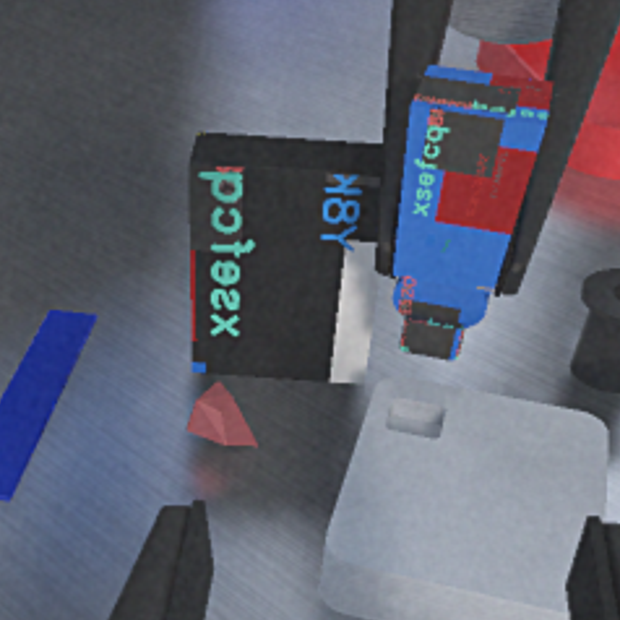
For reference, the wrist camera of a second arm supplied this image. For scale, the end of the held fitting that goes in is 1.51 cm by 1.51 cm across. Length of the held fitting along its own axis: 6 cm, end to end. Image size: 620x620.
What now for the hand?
It's lined up and straight, so guide it straight in.
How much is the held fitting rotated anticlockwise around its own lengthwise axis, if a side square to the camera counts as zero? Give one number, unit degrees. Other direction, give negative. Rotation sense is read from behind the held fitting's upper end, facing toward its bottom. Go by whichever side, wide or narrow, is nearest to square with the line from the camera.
-2
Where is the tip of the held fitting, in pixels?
(431, 341)
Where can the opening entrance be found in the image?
(415, 417)
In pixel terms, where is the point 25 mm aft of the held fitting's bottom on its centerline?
(450, 251)
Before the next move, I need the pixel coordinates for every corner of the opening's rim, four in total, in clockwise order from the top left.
(393, 396), (447, 407), (439, 440), (383, 428)
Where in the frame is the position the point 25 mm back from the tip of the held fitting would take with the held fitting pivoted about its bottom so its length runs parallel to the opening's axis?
(450, 251)
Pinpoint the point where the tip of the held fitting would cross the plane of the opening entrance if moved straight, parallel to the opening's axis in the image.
(415, 417)
